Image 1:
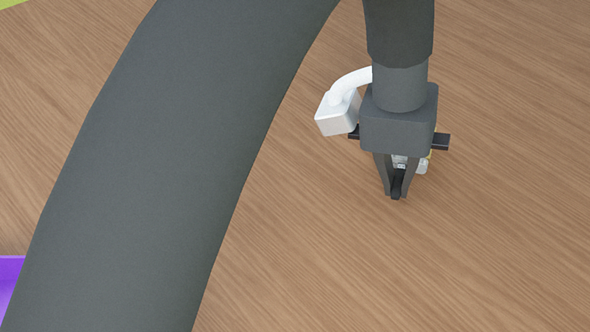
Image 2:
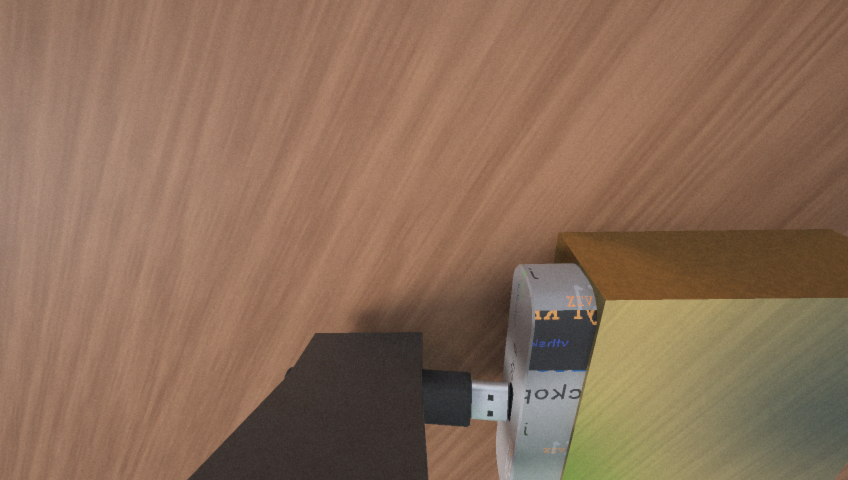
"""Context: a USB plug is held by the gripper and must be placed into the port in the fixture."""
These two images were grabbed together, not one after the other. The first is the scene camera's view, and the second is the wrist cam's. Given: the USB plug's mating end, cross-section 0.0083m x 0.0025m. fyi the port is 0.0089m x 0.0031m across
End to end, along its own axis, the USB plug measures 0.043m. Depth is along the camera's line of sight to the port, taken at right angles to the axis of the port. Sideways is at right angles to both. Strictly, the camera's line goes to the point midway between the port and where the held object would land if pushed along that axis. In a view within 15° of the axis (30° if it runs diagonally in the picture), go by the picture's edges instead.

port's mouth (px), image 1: (402, 164)
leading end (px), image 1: (401, 164)
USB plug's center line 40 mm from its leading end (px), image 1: (395, 196)
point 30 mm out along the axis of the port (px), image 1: (396, 185)
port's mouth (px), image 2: (510, 402)
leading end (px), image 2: (508, 402)
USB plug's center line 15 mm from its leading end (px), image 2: (428, 396)
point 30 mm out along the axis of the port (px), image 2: (349, 403)
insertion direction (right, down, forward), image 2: [1.00, -0.01, -0.01]
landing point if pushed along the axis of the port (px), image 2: (510, 402)
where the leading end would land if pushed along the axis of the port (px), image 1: (402, 164)
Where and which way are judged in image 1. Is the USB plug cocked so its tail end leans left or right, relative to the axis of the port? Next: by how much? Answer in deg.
right, 2°
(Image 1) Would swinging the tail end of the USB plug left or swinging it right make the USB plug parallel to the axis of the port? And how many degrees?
left, 2°
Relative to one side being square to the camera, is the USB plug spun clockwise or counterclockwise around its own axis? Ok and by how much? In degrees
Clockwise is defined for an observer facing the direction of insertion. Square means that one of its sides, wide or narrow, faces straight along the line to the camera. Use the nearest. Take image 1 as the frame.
Hard to tell from this view: somewhere between 11° clockwise and 28° counterclockwise. A closer look or another angle would help.
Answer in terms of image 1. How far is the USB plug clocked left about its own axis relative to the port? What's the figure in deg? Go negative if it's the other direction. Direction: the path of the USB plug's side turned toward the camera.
7
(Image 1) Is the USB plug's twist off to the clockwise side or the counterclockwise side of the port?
counterclockwise
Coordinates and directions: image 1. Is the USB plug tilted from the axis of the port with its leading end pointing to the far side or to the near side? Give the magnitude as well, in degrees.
near side, 7°
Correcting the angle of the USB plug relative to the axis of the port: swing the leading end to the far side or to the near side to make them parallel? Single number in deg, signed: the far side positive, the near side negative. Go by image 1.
7
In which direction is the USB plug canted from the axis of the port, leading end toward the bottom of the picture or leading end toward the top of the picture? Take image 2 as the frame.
down
